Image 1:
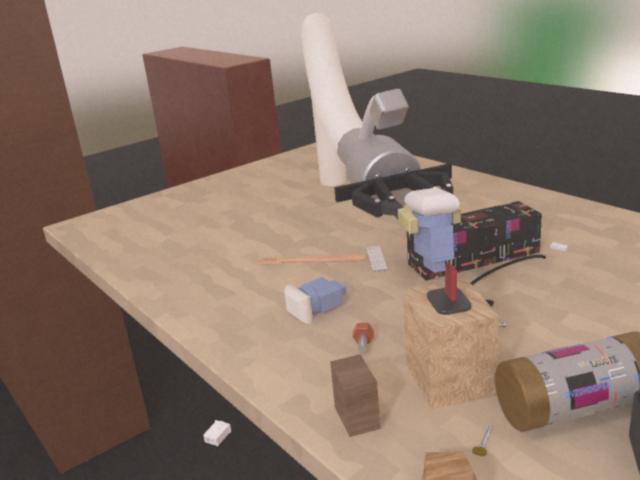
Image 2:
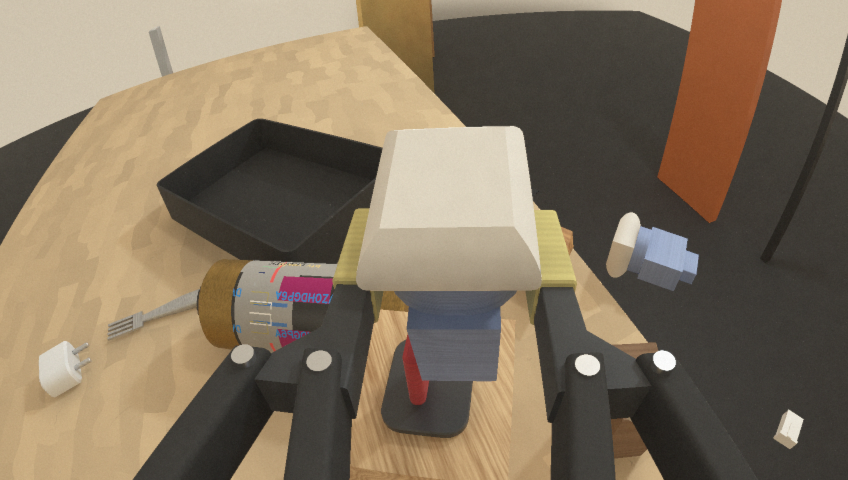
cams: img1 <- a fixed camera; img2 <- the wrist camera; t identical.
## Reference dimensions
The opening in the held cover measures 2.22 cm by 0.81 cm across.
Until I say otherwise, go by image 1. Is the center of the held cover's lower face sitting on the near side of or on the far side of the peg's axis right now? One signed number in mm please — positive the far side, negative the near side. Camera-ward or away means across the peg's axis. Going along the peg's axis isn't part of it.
-6.2
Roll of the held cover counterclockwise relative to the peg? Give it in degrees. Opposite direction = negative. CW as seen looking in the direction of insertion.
4
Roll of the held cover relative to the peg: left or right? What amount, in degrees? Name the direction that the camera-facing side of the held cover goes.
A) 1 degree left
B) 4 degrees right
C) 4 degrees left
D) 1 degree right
B
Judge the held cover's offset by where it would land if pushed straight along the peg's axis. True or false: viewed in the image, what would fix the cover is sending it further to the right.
True
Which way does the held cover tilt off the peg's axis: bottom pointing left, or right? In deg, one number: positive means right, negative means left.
1
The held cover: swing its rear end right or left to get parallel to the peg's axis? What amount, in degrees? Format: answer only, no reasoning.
Right, 1 degree
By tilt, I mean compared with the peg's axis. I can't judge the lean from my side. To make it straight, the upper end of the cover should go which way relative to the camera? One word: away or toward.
toward
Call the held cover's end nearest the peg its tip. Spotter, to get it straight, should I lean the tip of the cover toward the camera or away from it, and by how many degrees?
Away from the camera, 9°
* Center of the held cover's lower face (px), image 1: (434, 267)
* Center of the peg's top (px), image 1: (450, 266)
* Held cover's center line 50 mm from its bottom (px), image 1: (432, 217)
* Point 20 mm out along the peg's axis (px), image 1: (450, 248)
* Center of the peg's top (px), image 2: (414, 337)
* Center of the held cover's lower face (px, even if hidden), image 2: (462, 336)
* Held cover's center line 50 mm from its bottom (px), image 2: (455, 244)
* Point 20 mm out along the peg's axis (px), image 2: (410, 300)
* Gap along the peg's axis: 2.3 mm
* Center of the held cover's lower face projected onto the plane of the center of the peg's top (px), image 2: (462, 340)
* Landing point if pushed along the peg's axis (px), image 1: (434, 269)
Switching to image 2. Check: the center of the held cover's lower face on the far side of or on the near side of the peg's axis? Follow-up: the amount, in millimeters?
Near side, 2.4 mm
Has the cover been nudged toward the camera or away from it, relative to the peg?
Toward it
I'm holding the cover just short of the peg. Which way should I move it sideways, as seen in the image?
Left.
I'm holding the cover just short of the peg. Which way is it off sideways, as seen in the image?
Right.
